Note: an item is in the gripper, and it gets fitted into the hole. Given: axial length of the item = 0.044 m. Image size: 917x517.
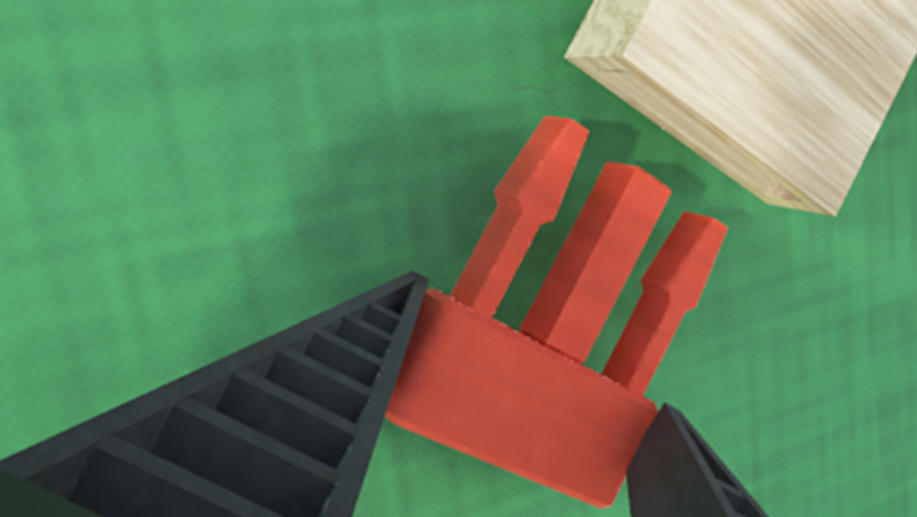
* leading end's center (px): (639, 174)
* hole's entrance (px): (704, 139)
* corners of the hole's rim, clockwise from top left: (593, 69), (626, 69), (805, 203), (767, 196)
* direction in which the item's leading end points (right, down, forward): [0.46, -0.88, 0.08]
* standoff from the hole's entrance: 7.8 mm
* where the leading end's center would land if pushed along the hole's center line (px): (664, 125)
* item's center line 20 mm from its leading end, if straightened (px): (574, 300)
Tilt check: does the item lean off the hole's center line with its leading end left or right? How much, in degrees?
0.0 deg
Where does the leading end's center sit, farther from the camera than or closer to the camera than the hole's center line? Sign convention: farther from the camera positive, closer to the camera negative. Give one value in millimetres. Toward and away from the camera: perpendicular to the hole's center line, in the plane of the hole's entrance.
3.0
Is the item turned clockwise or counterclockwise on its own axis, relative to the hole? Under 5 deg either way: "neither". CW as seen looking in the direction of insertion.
neither
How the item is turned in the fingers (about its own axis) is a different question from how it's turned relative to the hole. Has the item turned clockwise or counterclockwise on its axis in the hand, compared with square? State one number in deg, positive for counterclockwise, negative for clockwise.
-23.7
